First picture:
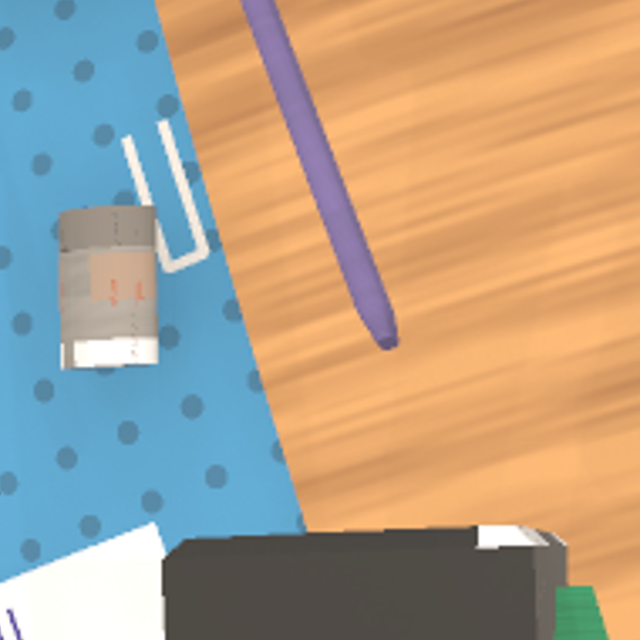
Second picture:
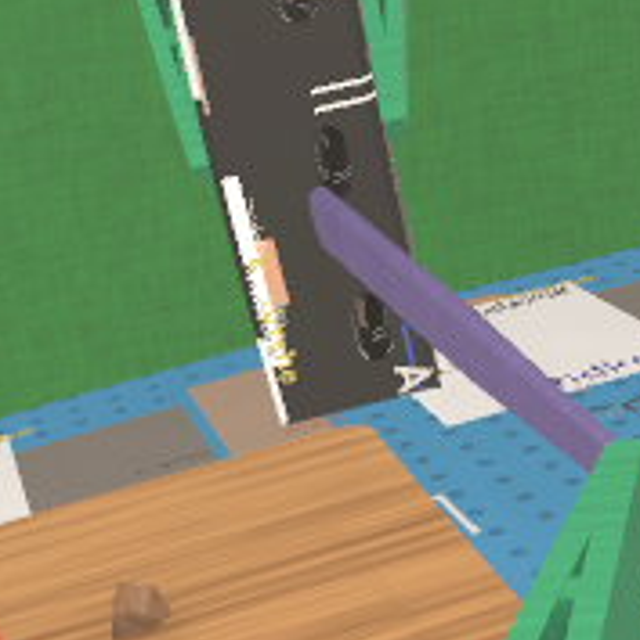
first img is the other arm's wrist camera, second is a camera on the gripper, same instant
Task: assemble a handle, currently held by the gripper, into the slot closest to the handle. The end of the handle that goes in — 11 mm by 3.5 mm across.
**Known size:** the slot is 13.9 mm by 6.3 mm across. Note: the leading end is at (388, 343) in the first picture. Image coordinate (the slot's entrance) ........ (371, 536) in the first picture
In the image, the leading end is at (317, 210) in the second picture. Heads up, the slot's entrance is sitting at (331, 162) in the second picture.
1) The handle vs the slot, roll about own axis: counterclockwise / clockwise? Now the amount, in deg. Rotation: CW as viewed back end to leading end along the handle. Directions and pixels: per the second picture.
clockwise, 1 deg
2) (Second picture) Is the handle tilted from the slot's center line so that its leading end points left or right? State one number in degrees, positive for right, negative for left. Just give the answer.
-20
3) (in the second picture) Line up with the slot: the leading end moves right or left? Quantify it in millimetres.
right, 3 mm
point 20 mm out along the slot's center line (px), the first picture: (366, 369)
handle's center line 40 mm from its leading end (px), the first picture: (280, 61)
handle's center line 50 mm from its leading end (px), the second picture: (438, 316)
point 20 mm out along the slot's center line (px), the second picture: (332, 199)
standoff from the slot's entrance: 23 mm
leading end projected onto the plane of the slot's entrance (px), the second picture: (317, 167)
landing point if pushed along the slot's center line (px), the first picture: (393, 535)
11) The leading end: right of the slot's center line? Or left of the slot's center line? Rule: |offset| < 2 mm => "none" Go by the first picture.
right
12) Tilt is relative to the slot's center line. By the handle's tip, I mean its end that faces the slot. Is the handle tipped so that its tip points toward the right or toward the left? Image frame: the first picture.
Its tip points toward the right.
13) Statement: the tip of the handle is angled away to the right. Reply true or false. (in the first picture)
true
